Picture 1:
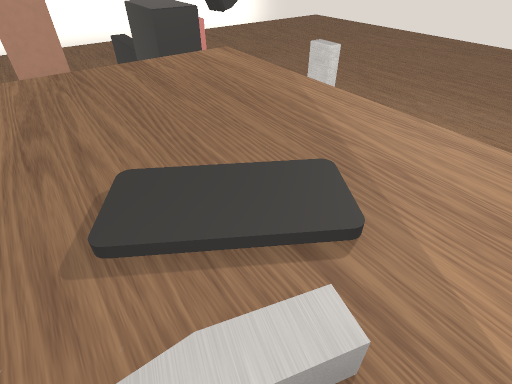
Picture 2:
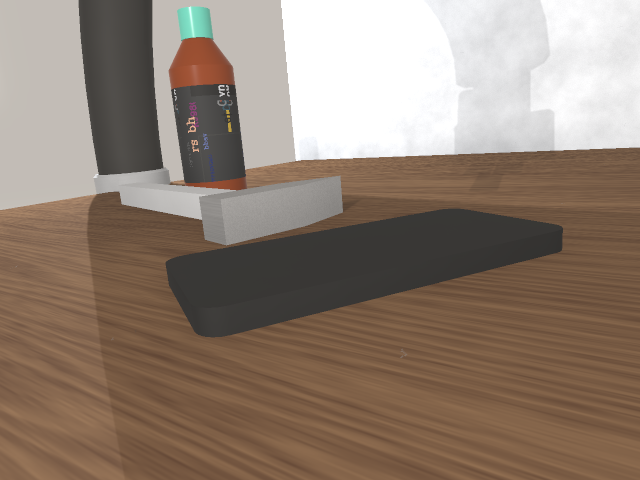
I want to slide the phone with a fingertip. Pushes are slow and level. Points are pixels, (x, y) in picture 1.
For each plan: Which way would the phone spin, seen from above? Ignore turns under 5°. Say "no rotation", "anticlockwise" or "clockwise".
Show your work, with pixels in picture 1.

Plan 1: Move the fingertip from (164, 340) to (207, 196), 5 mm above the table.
Center of mass: (229, 200)
Looking along the push, its line passes 14 mm left of the center of mass.
Pushing on the left turns it clockwise.
Answer: clockwise
